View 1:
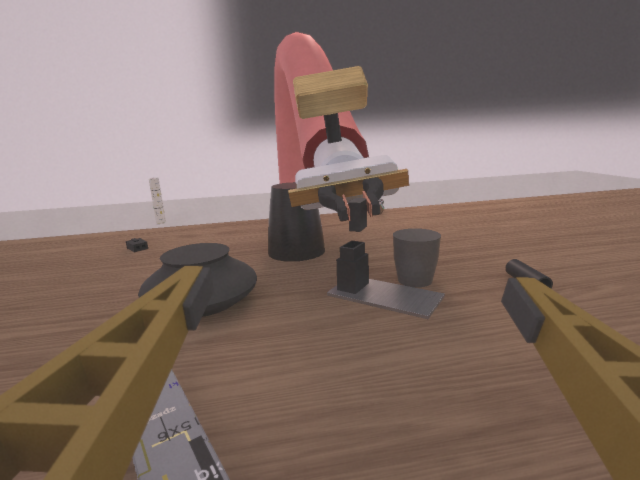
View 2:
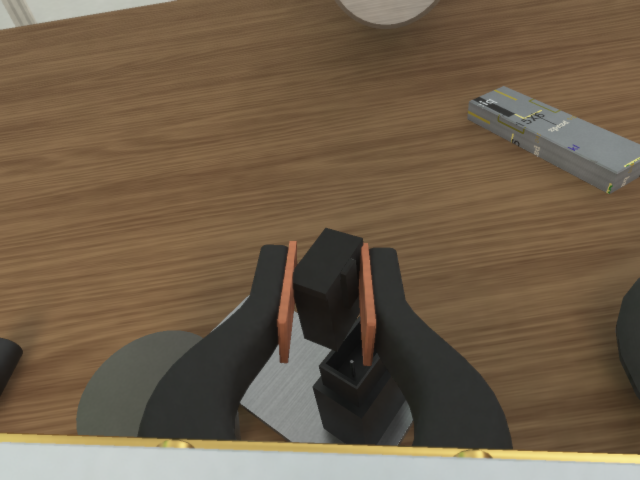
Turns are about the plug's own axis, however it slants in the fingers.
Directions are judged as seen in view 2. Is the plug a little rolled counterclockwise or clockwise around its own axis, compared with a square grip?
Clockwise
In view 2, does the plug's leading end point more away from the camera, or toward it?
Away
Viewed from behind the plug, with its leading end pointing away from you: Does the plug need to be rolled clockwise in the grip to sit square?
No
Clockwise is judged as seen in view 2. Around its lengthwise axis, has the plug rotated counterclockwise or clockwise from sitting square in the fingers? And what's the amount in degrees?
27.3° clockwise
